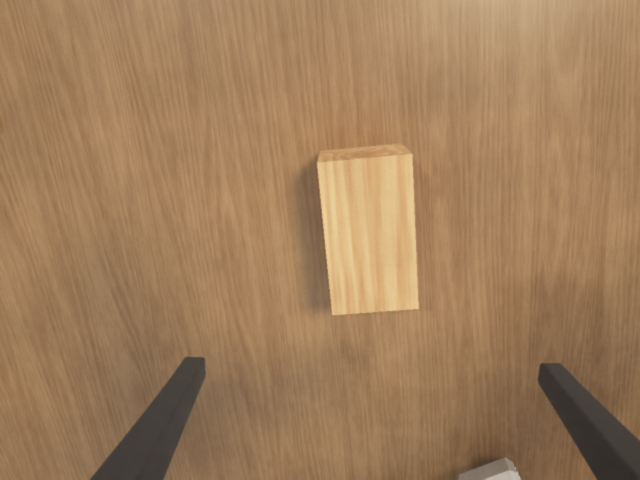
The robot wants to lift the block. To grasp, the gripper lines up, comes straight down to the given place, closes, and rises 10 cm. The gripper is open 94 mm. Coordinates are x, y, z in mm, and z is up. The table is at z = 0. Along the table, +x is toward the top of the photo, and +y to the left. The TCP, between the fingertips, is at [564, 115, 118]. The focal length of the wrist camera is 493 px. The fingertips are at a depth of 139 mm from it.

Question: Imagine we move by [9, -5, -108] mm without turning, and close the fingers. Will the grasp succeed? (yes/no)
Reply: yes

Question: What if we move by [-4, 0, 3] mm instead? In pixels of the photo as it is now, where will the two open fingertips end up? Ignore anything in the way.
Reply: [204, 384] and [540, 390]

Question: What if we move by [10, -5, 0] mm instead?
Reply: [219, 334] and [561, 340]

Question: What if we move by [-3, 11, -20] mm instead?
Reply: [187, 338] and [478, 343]
